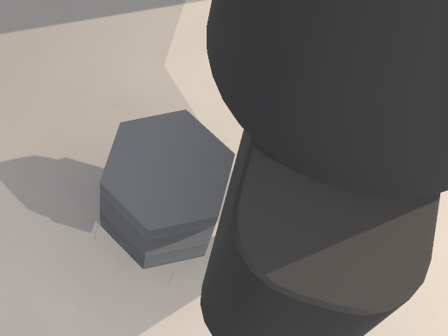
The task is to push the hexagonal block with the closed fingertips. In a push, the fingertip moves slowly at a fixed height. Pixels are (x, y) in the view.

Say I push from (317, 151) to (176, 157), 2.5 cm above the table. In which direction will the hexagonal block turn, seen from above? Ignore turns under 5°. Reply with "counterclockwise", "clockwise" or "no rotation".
counterclockwise

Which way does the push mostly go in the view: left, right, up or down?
left
